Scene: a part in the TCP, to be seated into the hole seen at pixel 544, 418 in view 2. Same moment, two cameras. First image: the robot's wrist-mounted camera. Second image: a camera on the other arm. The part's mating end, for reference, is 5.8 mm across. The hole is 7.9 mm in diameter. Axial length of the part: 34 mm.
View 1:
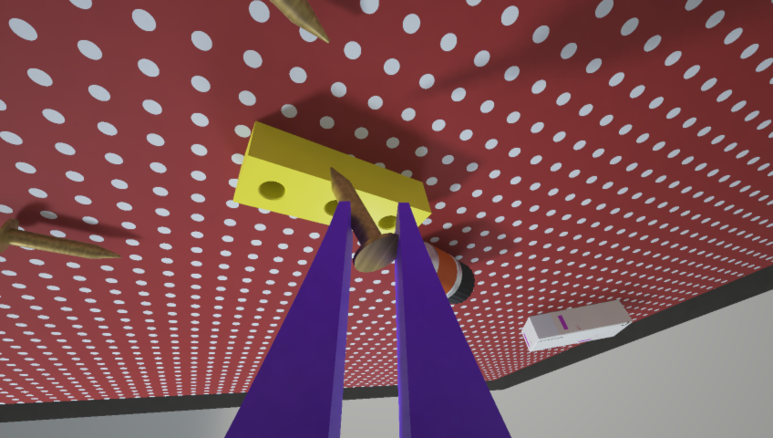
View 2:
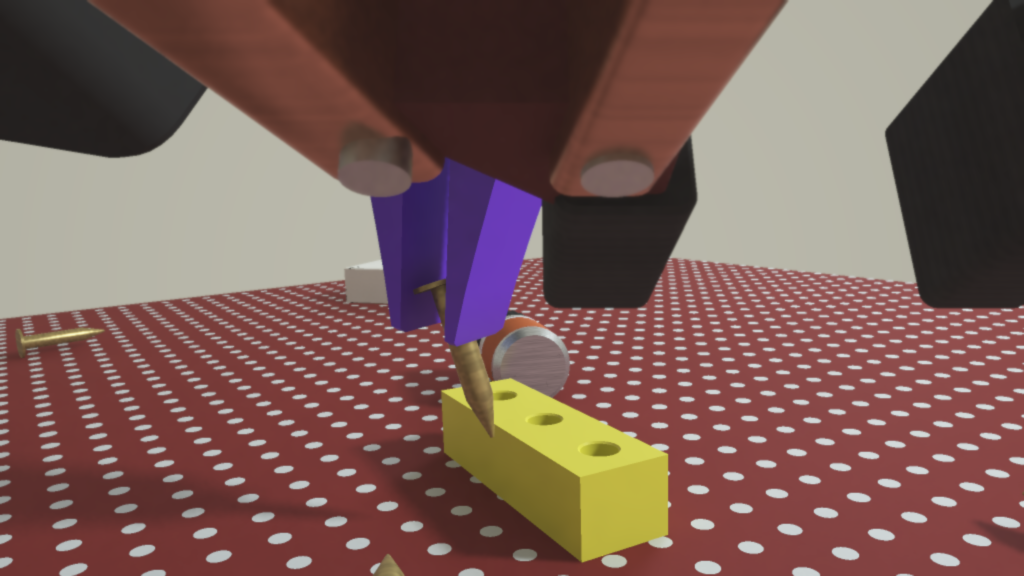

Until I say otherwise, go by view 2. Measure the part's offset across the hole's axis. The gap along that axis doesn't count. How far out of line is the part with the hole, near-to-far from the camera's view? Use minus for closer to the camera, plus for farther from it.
-17.2 mm
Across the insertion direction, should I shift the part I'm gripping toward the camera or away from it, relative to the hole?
I should shift it away from the camera.
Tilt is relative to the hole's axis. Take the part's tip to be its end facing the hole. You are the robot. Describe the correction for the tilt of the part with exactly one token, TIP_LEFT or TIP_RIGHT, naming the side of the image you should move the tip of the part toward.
TIP_LEFT
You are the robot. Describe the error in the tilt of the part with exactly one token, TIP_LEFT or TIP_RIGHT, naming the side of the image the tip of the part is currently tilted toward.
TIP_RIGHT
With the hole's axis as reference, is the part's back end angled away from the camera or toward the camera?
away
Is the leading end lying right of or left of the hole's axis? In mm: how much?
11.3 mm left
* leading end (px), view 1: (331, 168)
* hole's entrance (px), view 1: (336, 208)
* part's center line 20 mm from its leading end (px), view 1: (357, 214)
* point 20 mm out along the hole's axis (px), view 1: (338, 256)
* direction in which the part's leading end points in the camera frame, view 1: [-0.44, -0.69, 0.57]
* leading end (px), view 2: (492, 437)
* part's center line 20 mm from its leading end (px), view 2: (462, 344)
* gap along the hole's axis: 2.3 mm
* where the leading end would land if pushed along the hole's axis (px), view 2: (493, 447)
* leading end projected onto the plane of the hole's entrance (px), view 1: (330, 163)
